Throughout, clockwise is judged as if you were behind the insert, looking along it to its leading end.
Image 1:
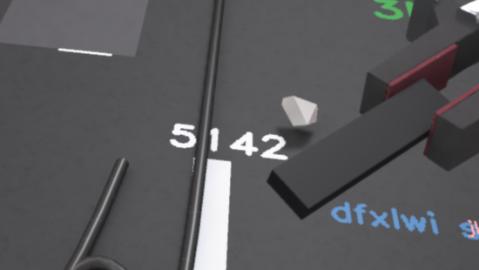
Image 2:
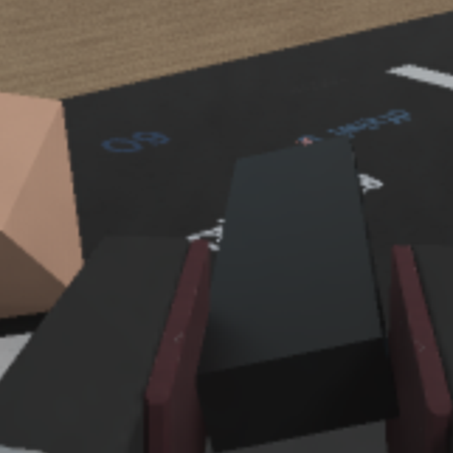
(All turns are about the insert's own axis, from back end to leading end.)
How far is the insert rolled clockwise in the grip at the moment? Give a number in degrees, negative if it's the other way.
-14
